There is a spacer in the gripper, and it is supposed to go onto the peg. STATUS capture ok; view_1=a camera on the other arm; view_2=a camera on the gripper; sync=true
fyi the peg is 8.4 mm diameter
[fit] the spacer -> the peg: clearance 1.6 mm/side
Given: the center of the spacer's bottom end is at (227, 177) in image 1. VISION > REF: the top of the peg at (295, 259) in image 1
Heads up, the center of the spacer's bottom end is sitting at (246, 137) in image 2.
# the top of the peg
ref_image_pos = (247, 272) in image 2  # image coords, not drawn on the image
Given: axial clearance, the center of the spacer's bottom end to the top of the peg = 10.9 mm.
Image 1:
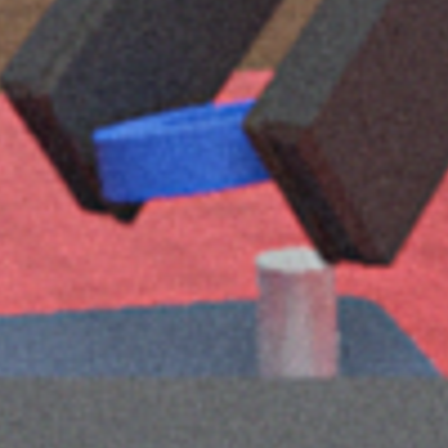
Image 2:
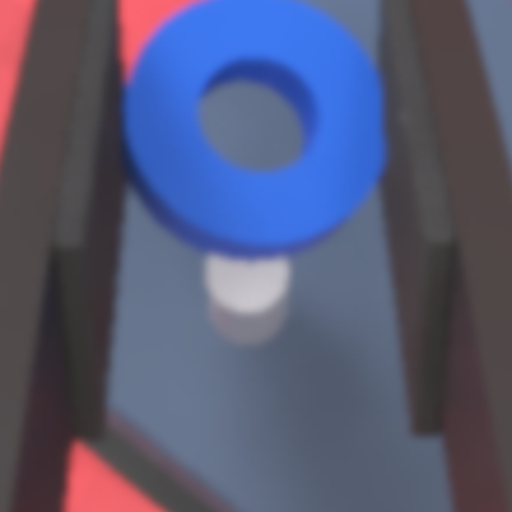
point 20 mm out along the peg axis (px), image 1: (291, 72)
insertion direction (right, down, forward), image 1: [0.03, 0.99, 0.13]
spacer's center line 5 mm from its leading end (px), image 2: (255, 119)
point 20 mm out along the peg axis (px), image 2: (245, 215)
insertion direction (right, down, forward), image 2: [-0.01, 0.39, 0.92]
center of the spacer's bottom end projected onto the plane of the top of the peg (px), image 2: (247, 172)
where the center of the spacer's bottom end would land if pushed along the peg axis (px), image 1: (230, 281)
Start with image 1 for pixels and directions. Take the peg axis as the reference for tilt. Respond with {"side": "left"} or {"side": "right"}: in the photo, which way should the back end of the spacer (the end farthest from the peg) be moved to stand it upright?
{"side": "right"}
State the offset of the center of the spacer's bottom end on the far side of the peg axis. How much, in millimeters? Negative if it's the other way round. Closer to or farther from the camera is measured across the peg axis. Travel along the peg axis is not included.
-8
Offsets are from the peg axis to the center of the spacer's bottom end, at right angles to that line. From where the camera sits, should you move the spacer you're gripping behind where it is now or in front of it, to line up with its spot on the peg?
Behind
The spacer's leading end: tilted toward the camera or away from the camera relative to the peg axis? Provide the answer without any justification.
toward
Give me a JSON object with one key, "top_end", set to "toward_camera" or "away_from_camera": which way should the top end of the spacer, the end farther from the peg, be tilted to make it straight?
{"top_end": "toward_camera"}
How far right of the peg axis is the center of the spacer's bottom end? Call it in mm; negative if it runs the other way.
-7
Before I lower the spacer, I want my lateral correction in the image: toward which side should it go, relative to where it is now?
The right.
